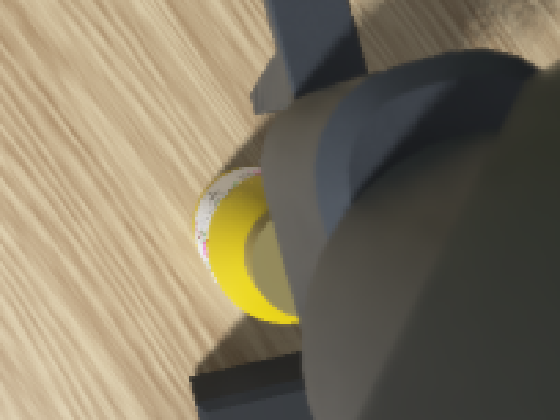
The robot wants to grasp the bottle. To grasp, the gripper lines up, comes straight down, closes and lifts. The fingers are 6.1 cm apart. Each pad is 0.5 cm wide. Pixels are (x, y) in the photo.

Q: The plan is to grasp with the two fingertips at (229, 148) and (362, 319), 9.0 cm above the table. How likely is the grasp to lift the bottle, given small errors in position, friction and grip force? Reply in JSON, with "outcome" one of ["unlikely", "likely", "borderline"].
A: {"outcome": "borderline"}
